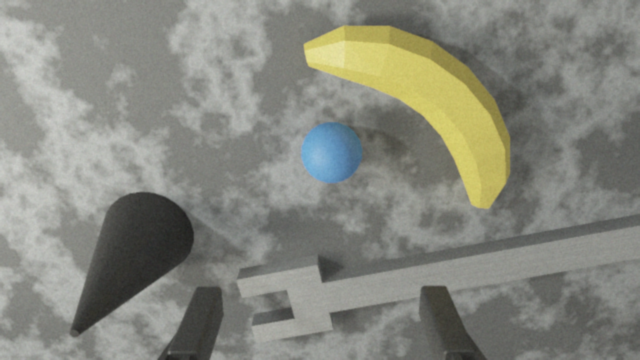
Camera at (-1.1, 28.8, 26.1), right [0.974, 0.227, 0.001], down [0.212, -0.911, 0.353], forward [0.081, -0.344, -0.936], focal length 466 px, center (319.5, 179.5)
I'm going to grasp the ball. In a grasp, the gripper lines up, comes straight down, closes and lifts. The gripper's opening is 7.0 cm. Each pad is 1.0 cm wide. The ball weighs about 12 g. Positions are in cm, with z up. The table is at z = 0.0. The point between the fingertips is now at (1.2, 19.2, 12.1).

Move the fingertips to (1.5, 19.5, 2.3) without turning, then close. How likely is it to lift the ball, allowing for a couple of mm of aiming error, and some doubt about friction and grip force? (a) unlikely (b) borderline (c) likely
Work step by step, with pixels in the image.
Open fingertips: (263, 190) and (390, 190)
Their height above the table: 2.3 cm
Way in: clear.
The fingers overlap it by 0.1 cm from their tips.
They only catch its edge, so the first finger pushes it aside.
Answer: a
